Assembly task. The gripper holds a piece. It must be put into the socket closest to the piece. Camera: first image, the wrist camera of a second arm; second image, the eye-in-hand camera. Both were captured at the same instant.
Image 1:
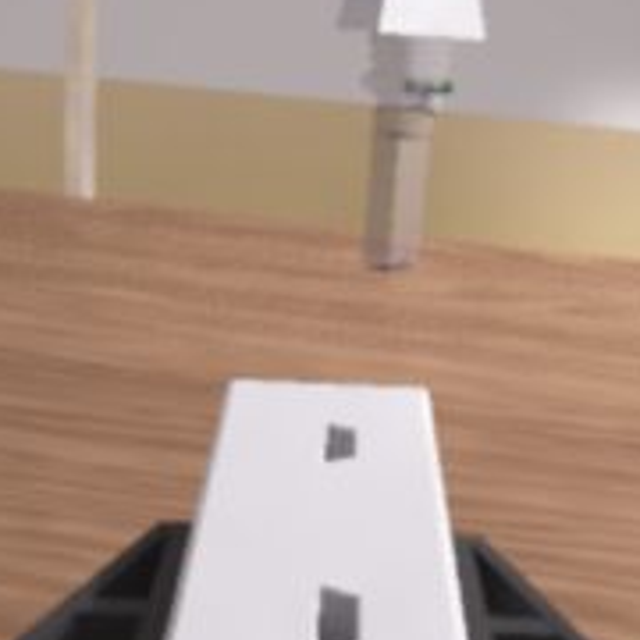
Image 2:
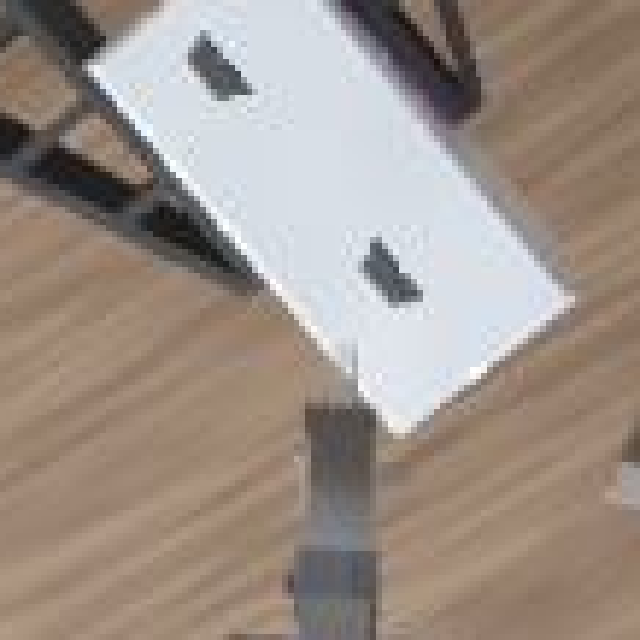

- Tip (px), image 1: (394, 267)
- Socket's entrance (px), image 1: (340, 442)
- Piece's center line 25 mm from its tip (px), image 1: (411, 37)
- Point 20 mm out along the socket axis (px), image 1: (347, 279)
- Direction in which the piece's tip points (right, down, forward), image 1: [-0.07, 0.99, 0.14]
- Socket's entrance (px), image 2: (388, 276)
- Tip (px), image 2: (342, 372)
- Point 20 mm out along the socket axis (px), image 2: (378, 331)
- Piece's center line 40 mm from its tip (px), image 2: (335, 603)
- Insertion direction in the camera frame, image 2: [0.08, -0.15, 0.99]
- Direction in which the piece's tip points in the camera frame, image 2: [0.02, -0.27, 0.96]
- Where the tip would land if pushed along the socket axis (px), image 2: (357, 309)
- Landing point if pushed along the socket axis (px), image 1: (383, 441)
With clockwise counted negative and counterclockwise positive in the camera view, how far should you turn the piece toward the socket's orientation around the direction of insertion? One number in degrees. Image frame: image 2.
+42°
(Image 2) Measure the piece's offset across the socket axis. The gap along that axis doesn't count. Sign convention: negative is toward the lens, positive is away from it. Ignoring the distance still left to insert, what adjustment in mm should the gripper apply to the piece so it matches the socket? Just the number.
-4.4
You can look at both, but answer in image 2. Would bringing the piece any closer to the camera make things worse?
No
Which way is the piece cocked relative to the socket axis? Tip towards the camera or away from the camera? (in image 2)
Towards
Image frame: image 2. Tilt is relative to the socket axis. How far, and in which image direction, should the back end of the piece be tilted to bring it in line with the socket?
5° to the left
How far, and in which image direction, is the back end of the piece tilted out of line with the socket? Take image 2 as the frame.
5° to the right
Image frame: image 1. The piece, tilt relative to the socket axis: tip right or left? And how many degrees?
Left, 1°
